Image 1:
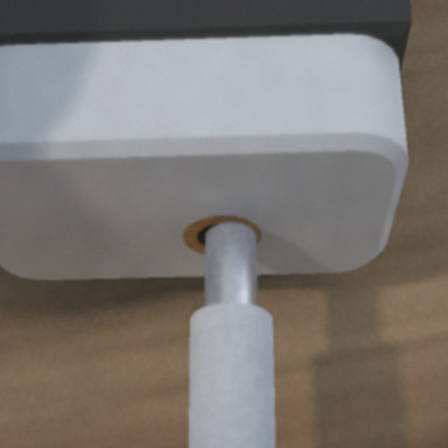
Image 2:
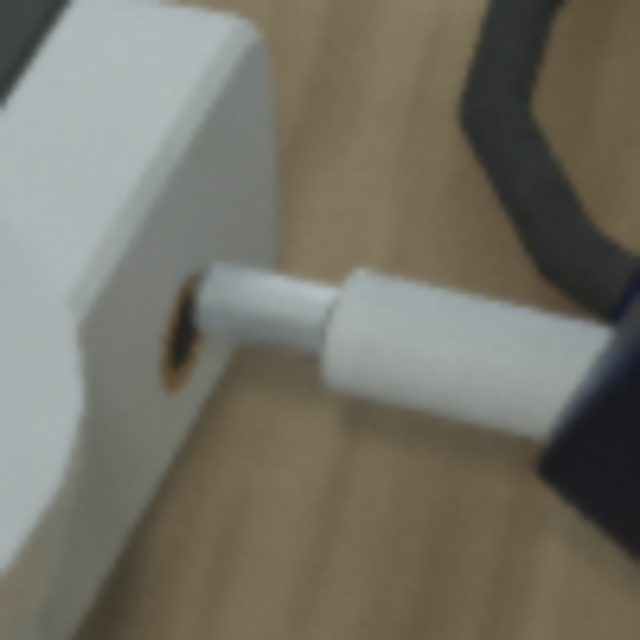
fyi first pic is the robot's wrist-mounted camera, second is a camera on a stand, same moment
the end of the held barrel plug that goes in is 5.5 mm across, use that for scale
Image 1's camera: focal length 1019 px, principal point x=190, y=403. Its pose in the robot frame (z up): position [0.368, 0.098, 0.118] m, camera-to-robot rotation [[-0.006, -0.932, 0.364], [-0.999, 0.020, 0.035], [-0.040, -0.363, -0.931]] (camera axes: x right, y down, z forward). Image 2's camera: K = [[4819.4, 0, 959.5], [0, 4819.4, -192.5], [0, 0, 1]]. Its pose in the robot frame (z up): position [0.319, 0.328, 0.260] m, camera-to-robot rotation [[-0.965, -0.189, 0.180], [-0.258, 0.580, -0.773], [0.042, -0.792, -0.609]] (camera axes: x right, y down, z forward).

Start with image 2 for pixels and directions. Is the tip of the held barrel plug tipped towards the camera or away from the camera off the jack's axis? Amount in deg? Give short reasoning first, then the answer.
If it were straight, the held barrel plug would be seen about 72° from end-on
It's seen about 72° from end-on
Its rear end leans 72 - 72 = 0°
So: 0°
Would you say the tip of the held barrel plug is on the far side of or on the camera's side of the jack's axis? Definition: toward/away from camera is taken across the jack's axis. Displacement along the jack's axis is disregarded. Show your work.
Image 2: tip at x=201, y=295, jack at x=184, y=332
Image 1: tip at x=230, y=230, jack at x=222, y=236
Let g be the gap along the axis, d the offset away from image 2's camera, and s the offset downward in image 2
s ≈ -2.8 mm
In image 2 it looks 0.5 mm out along the axis: 0.95 g + 0.31 d = 0.5
In image 1 it looks 1.0 mm across the axis (right is positive): 0.69 d - 0.72 s = 1.0
Solving: g = 1.0 mm, d = -1.5 mm
So: camera's side
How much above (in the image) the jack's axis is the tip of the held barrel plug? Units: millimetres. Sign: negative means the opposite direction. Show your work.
Tip at x=201, y=295, jack at x=184, y=332
Gap along the axis ≈ 1.0 mm
Pushed straight in, it lands at x=187, y=292
Its miss has a component of 39.6 px up in the image
Scale that way ≈ 14.14 px/mm
Offset = 39.6 / 14.14 = 2.8 mm
So: 2.8
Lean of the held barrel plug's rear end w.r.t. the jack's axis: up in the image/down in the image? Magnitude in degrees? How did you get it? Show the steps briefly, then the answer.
Tip at x=201, y=295
20 mm back along its center line: x=465, y=357
If it were straight, that would be at x=466, y=354
The difference has a component of 3.2 px down in the image
At about 14.32 px/mm, that's 3.2 / 14.32 = 0.2 mm
Its rear end leans asin(0.2 / 20) = 1° that way, so its tip points up in the image
So: 1° down
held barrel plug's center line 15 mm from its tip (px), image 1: x=231, y=356
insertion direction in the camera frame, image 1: [-0.01, -0.93, 0.36]
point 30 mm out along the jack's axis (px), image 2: x=583, y=421
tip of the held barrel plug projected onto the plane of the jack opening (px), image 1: x=230, y=221
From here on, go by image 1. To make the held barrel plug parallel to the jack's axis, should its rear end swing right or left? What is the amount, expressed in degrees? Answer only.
1° right
